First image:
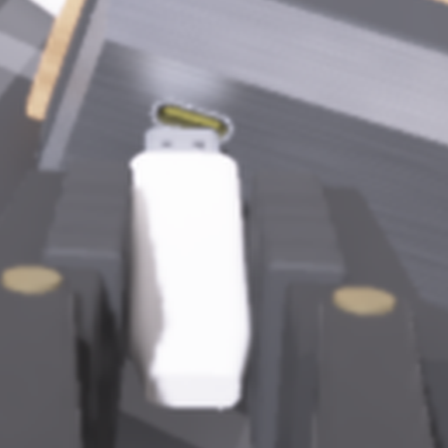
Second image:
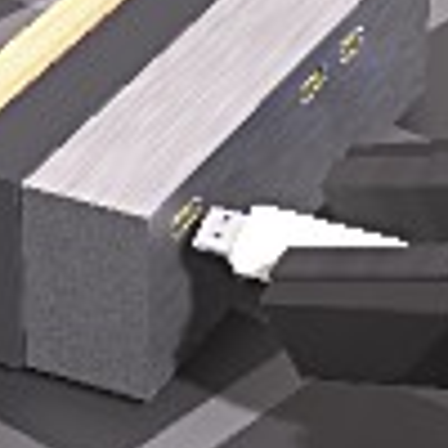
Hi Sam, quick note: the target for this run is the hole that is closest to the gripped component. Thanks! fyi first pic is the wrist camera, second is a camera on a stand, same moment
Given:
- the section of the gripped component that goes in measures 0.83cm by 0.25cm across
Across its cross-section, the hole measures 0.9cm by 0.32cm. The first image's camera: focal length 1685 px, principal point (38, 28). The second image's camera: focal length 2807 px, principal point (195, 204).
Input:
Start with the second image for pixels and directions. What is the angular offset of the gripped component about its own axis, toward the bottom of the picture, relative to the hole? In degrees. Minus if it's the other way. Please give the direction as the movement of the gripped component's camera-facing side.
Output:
+16
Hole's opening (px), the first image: (191, 121)
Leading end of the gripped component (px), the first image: (181, 136)
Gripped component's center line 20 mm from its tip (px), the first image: (186, 248)
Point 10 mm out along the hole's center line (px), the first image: (190, 169)
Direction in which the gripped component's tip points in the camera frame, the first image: [0.05, -0.53, 0.84]
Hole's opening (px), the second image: (185, 217)
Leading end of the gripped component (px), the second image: (203, 227)
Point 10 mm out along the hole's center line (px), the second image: (243, 233)
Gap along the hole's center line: 3.6 mm
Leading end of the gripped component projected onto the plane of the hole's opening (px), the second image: (182, 221)
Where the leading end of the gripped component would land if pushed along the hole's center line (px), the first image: (182, 119)
